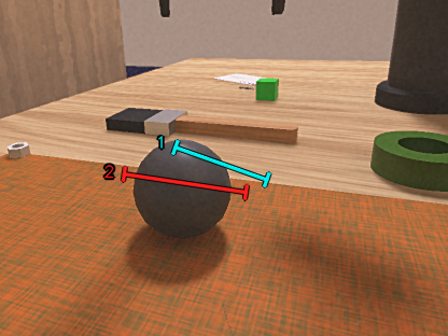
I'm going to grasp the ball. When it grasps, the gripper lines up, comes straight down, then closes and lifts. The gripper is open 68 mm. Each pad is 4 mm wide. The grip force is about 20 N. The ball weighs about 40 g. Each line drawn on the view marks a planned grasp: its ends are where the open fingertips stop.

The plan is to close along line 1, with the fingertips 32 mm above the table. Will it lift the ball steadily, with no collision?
No.
